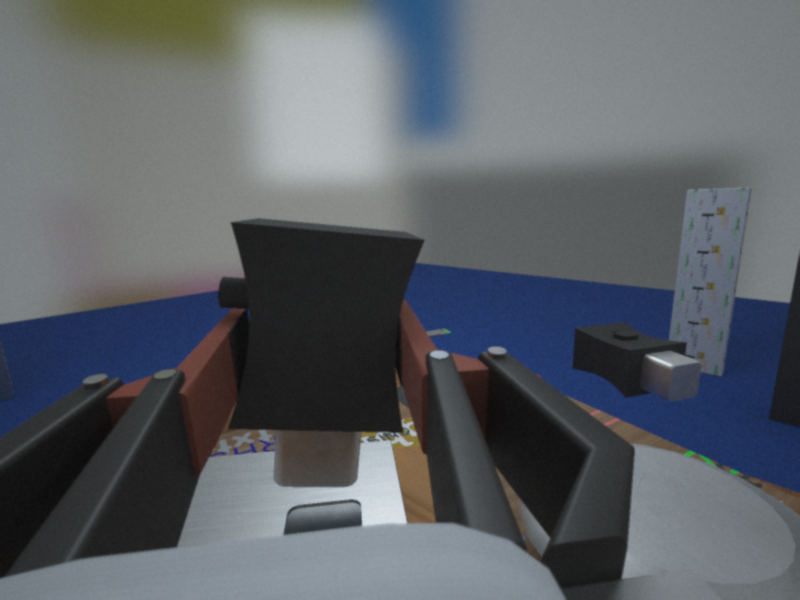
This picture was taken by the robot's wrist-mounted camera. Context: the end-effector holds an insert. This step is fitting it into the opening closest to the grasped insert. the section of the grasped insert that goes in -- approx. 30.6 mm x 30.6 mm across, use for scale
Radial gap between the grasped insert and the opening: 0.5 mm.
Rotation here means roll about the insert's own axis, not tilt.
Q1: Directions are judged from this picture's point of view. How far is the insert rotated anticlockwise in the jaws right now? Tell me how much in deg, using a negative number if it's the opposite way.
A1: 0
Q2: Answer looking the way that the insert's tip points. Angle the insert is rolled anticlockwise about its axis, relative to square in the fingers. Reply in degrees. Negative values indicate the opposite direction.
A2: 0
